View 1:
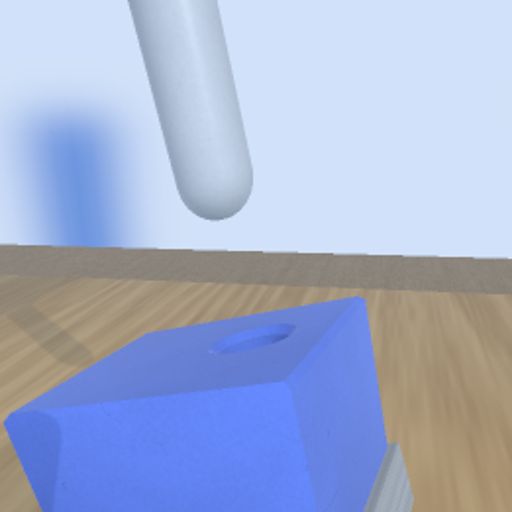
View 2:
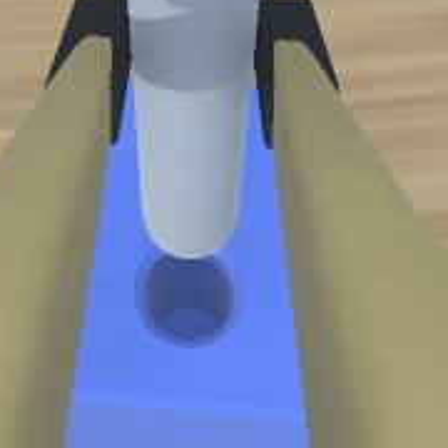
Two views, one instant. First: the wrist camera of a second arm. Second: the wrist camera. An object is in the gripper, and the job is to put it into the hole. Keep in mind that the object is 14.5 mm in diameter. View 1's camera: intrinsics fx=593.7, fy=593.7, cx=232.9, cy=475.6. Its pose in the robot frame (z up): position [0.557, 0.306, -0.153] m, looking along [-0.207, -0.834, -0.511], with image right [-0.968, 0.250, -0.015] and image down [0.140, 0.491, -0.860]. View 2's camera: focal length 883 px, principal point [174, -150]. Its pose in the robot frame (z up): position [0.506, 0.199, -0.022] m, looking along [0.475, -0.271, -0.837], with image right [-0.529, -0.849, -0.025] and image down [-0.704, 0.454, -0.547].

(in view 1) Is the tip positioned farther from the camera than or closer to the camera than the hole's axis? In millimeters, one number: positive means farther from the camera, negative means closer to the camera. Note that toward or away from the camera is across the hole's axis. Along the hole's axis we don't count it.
0
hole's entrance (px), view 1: [252, 338]
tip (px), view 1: [224, 218]
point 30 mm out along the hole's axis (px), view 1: [215, 181]
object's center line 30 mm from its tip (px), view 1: [180, 32]
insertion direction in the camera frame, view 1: [0.24, 0.88, 0.41]
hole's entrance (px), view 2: [189, 287]
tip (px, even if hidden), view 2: [189, 227]
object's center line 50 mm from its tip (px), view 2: [192, 34]
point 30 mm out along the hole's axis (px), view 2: [190, 207]
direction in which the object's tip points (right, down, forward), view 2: [0.01, 0.74, 0.68]
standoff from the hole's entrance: 23 mm
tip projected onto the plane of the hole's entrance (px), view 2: [189, 287]
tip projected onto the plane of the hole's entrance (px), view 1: [252, 338]
